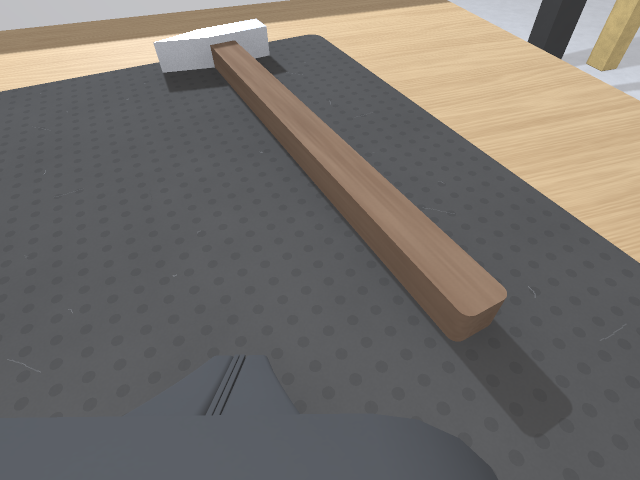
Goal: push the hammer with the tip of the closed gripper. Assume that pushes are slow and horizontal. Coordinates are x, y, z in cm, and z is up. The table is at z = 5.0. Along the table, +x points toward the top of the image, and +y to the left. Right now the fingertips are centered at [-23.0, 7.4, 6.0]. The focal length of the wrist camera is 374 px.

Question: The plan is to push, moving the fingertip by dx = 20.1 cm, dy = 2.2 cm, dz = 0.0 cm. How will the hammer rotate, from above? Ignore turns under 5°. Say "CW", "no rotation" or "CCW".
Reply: CCW

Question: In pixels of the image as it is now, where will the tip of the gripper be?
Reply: [252, 68]

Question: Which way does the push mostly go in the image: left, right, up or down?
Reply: up

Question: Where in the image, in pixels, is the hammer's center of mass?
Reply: [233, 56]

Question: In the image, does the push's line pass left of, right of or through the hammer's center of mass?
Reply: Right of it

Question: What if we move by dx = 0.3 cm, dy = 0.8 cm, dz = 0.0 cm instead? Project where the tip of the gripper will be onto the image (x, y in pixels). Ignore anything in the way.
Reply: [214, 350]

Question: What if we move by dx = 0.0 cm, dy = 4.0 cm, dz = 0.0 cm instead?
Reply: [99, 362]

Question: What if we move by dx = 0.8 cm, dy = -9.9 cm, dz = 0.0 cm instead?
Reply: [584, 332]

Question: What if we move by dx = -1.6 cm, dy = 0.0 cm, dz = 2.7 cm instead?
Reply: [204, 378]

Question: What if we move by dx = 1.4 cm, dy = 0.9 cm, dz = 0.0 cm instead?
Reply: [217, 319]

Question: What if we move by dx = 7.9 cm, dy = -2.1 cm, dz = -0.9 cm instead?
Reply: [318, 200]

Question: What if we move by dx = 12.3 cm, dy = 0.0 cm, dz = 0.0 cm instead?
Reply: [275, 131]
